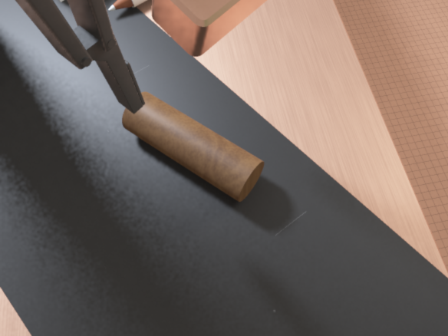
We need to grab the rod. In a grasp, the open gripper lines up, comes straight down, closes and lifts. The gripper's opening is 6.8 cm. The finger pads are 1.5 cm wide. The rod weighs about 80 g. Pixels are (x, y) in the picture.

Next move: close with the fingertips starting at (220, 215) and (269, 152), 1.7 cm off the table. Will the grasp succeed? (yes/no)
yes
